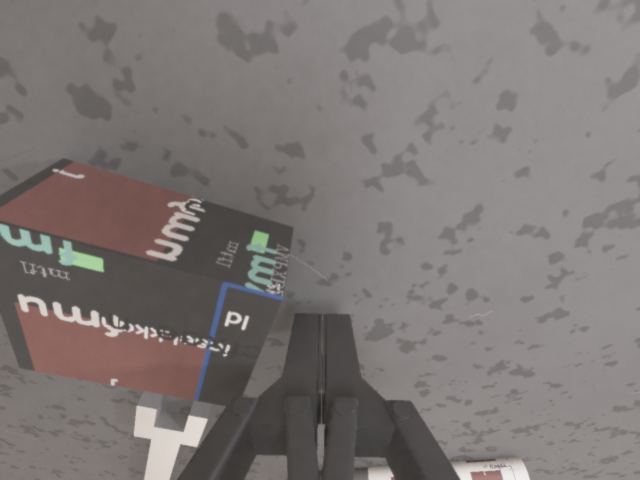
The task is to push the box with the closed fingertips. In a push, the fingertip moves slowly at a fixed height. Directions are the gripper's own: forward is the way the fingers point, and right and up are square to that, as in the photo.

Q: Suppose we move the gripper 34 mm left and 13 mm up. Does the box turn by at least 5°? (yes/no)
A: no
